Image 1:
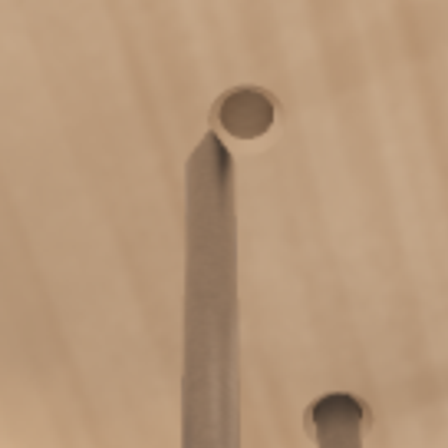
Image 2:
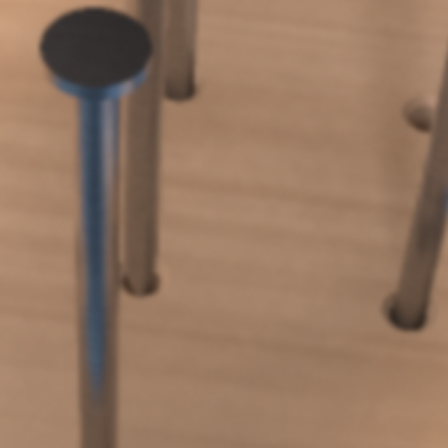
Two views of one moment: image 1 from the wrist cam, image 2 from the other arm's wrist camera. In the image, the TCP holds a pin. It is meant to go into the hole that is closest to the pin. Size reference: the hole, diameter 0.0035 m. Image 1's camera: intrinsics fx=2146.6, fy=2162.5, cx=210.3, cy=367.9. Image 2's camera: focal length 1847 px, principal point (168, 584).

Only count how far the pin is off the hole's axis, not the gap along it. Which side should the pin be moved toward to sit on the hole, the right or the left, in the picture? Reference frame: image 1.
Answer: right

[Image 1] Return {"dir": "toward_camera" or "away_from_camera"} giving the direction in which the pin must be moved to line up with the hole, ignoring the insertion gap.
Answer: {"dir": "toward_camera"}

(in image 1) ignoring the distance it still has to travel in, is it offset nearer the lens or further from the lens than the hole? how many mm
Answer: further from the lens, 1 mm

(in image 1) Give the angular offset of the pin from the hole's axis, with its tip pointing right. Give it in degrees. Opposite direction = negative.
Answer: 0
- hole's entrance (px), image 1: (246, 120)
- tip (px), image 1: (210, 132)
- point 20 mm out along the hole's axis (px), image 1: (251, 282)
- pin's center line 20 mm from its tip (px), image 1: (210, 296)
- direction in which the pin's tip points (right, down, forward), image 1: [0.00, -0.55, 0.84]
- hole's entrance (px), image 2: (141, 276)
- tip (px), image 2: (139, 296)
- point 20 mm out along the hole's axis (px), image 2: (145, 116)
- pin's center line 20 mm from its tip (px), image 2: (143, 137)
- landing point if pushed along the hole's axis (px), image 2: (139, 297)
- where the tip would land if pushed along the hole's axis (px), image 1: (210, 131)
